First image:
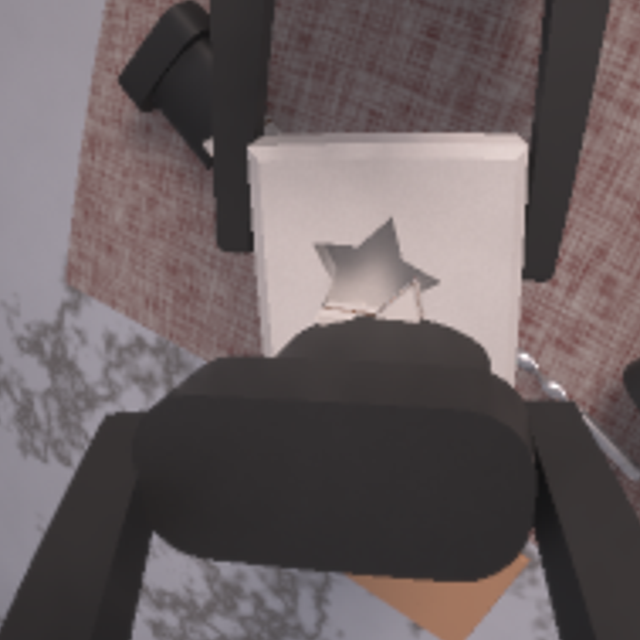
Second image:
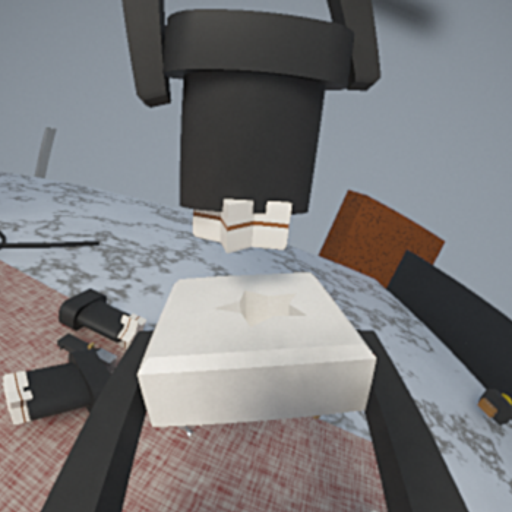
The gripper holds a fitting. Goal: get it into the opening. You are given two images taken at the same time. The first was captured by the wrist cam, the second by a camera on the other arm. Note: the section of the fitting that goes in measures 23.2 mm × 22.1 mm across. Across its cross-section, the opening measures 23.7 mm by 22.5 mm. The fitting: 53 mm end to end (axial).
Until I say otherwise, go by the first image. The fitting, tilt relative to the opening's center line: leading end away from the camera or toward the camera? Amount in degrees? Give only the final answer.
Away, 7.8 degrees
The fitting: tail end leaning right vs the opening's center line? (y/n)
No
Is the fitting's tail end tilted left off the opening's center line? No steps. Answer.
Yes
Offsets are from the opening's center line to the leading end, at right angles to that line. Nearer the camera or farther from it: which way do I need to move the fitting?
Nearer the camera.
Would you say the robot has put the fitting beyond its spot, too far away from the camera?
Yes
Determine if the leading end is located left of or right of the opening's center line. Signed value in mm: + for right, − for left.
4.9
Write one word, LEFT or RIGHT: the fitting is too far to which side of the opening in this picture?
RIGHT
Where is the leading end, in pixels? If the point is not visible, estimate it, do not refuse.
[392, 346]
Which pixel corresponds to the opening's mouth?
[370, 281]
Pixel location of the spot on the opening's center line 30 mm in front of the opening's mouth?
[359, 350]
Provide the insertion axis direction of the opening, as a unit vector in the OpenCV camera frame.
[0.05, -0.53, 0.85]
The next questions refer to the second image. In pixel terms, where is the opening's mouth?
[262, 305]
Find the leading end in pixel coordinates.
[242, 237]
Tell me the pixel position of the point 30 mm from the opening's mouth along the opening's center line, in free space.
[260, 184]
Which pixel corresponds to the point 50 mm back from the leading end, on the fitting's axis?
[260, 35]
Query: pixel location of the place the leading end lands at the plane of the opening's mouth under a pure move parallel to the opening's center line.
[244, 298]
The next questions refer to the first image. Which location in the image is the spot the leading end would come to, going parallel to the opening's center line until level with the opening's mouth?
[395, 309]
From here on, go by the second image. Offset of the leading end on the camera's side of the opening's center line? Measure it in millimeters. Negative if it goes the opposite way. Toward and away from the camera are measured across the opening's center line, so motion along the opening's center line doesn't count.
-4.9
